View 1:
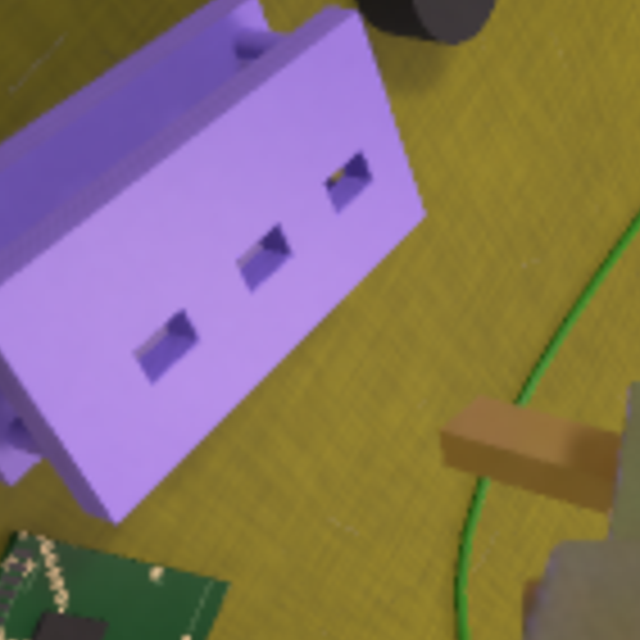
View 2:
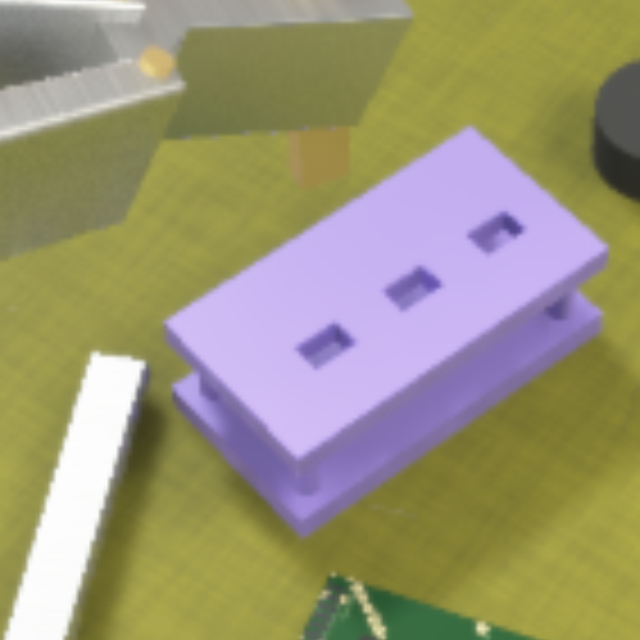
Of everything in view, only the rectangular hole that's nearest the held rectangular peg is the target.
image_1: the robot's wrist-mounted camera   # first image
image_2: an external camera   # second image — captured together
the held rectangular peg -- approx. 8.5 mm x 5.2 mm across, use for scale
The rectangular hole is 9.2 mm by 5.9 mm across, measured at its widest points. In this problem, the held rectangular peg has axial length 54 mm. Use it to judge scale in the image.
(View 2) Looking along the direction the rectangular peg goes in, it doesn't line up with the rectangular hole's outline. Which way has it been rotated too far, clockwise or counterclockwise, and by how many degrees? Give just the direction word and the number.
clockwise 13.6
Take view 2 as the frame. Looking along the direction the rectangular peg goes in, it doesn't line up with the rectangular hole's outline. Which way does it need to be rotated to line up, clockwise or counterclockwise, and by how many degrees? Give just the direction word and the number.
counterclockwise 13.6
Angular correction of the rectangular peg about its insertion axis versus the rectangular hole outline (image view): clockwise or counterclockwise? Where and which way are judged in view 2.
counterclockwise
